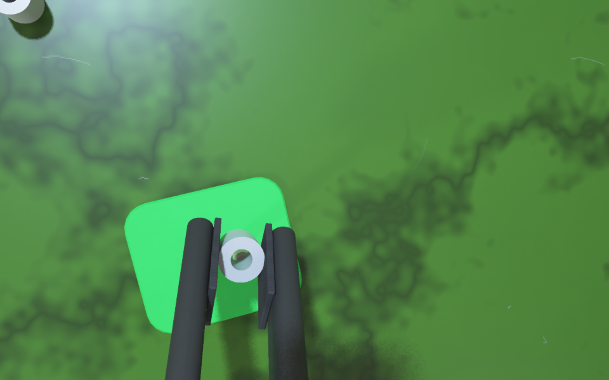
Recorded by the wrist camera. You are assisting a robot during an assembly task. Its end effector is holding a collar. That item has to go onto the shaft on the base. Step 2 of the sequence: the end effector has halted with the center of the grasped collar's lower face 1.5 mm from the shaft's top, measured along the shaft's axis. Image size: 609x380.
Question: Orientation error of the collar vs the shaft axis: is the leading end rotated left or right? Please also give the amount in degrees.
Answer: 1 degree left
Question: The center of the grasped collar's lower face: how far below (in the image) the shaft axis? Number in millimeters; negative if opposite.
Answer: -4.2
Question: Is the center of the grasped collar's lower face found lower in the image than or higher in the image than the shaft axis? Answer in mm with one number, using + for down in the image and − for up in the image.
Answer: -4.2
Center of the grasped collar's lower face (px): [237, 250]
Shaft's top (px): [242, 261]
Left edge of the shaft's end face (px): [236, 261]
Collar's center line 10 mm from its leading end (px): [240, 256]
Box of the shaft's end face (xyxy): [237, 255, 248, 266]
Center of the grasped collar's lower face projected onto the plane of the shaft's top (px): [237, 249]
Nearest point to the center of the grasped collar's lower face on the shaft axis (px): [243, 262]
